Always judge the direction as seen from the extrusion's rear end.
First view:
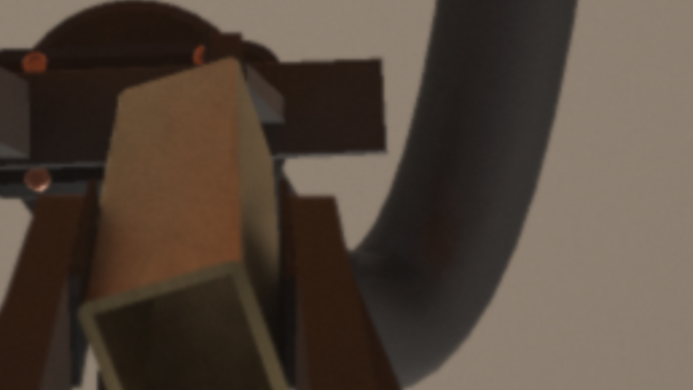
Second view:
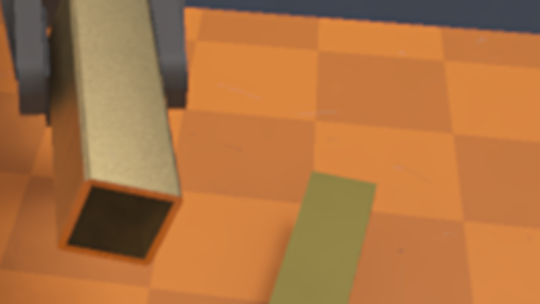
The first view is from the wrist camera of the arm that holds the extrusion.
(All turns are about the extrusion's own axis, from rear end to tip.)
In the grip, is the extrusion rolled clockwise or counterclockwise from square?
Counterclockwise
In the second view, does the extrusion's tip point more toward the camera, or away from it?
Toward
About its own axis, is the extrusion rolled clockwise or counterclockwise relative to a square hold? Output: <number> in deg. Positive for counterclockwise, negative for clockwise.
18
